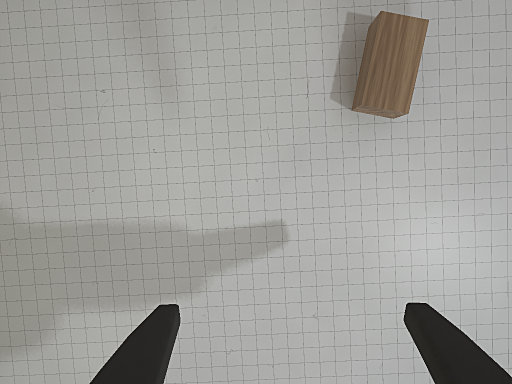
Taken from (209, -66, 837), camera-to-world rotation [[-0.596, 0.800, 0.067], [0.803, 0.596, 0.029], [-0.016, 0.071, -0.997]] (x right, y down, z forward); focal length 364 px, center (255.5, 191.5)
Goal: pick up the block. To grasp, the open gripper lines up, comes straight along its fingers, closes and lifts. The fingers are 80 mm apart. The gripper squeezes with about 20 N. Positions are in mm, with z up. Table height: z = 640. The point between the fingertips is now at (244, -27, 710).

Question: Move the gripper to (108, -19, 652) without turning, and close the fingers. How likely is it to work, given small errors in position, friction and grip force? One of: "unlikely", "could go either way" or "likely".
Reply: unlikely

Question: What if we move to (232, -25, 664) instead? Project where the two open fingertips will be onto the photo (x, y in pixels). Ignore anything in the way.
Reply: (219, 257) and (385, 256)

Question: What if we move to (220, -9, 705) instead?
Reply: (259, 284) and (478, 282)
